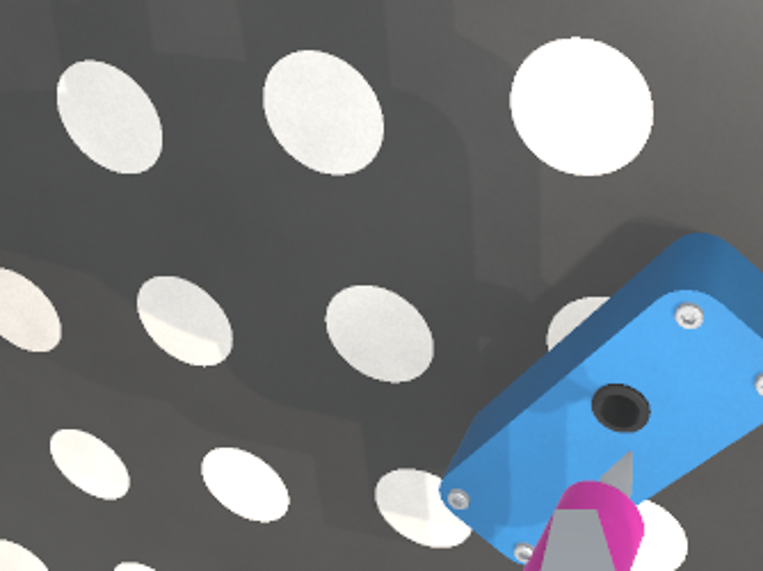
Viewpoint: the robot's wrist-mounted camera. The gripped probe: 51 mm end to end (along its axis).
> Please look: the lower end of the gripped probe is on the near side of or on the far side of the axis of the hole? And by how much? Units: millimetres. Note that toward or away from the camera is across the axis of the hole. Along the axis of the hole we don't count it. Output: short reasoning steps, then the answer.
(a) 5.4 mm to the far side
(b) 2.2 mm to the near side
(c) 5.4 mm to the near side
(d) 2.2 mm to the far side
Leading end at (630, 452), hole at (619, 411)
Gap along the axis ≈ 10.8 mm
Pushed straight in, it lands at (641, 409)
Its miss has a component of 9.0 px to the near side
Scale that way ≈ 4.17 px/mm
Offset = 9.0 / 4.17 = 2.2 mm
So: b
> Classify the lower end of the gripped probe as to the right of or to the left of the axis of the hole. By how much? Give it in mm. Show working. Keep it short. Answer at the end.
Leading end at (630, 452), hole at (619, 411)
Gap along the axis ≈ 10.8 mm
Pushed straight in, it lands at (641, 409)
Its miss has a component of 20.8 px right
Scale that way ≈ 5.59 px/mm
Offset = 20.8 / 5.59 = 3.7 mm
So: Right, 3.7 mm
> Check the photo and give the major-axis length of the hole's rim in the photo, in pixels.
42 px
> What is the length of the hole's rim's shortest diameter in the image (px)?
31 px
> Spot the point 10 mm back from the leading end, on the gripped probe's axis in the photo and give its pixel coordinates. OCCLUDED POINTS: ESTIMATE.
(611, 494)
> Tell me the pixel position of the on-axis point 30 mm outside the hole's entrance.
(579, 549)
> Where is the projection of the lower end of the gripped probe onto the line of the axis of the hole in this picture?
(607, 454)
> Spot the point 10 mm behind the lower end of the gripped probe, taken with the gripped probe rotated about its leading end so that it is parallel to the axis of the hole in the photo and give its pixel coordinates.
(618, 499)
